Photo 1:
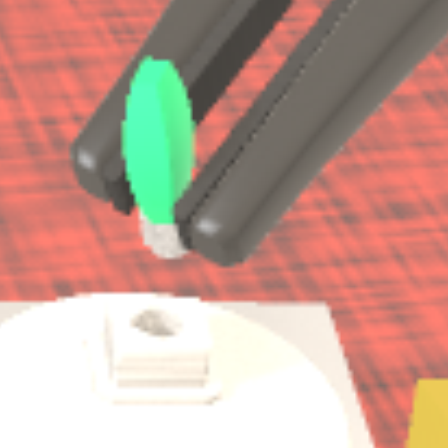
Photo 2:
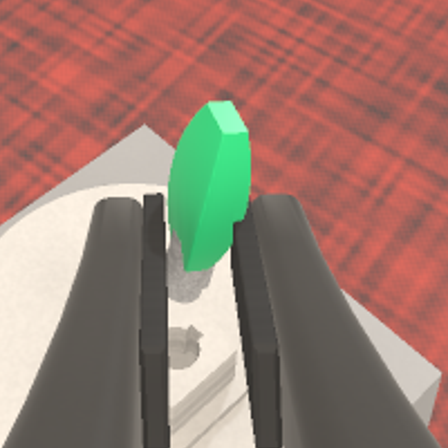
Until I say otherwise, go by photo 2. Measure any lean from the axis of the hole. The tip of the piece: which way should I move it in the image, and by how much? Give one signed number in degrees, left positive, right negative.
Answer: -9°
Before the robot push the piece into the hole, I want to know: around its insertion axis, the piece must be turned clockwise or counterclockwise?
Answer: Counterclockwise
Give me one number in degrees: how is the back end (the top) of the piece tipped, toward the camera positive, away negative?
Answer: -9°
